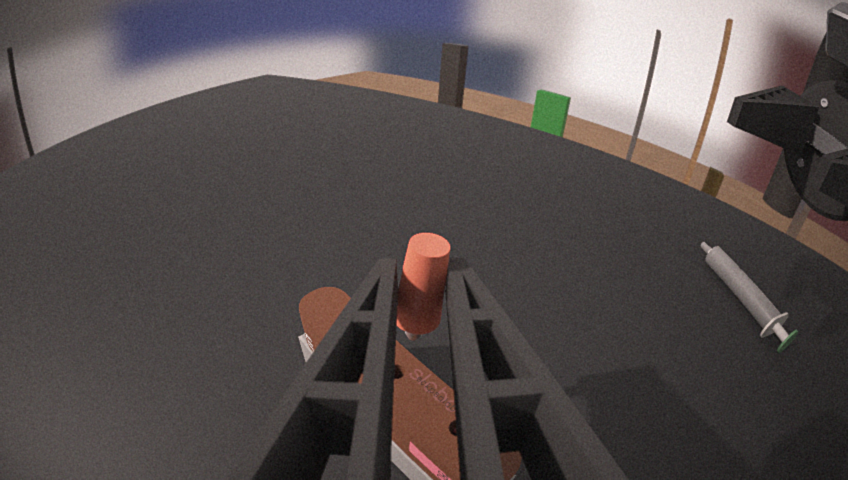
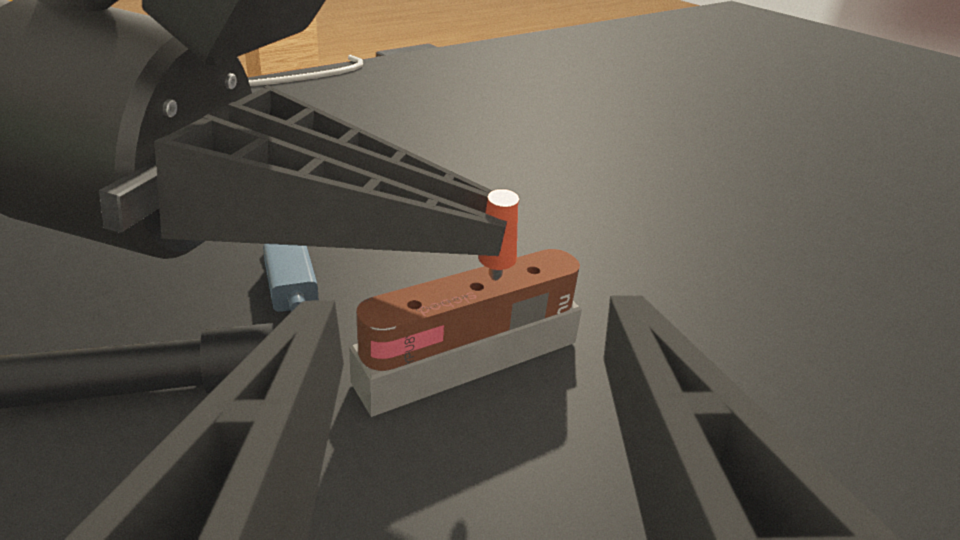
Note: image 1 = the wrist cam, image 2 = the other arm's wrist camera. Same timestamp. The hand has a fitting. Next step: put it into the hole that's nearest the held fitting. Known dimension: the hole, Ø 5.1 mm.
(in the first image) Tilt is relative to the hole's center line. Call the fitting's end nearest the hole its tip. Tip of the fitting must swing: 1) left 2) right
2
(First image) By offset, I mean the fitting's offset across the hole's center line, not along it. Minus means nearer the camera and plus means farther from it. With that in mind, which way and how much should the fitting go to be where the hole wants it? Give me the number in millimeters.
-7 mm
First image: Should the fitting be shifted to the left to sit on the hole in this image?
Yes
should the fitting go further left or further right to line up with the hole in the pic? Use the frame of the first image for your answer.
further left
